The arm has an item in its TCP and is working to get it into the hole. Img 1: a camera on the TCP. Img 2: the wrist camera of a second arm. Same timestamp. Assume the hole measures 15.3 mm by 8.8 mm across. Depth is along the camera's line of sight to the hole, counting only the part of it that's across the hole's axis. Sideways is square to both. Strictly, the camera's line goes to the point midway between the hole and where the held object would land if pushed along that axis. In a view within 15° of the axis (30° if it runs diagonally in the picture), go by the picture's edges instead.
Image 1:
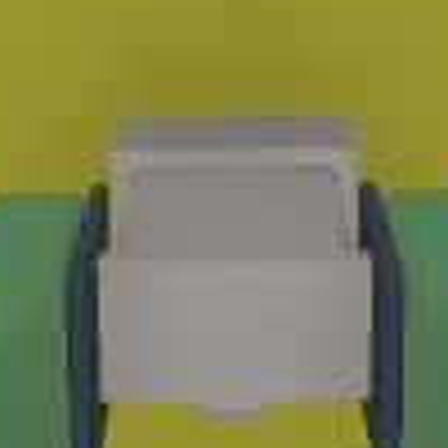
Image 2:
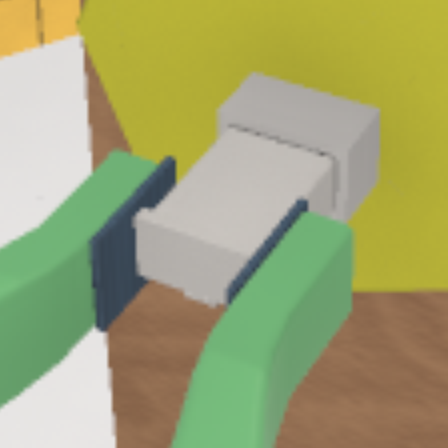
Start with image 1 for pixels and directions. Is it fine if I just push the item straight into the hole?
Yes. It's lined up and straight, so push it straight in.
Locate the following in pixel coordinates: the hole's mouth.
(234, 224)
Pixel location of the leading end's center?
(234, 225)
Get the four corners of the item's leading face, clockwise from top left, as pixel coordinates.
(132, 170), (336, 169), (335, 278), (134, 280)
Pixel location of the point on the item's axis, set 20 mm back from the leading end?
(235, 323)
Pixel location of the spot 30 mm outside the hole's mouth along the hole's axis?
(235, 392)
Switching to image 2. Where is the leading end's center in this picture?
(281, 168)
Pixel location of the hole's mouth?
(281, 167)
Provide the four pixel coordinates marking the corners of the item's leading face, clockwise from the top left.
(227, 124), (336, 158), (334, 211), (228, 178)
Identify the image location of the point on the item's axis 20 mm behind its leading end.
(202, 260)
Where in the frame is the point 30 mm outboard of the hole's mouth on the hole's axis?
(160, 312)
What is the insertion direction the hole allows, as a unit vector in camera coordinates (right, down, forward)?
[0.47, -0.42, 0.78]
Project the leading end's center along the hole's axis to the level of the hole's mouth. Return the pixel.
(281, 167)
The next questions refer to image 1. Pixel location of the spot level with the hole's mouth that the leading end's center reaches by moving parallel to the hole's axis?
(234, 224)
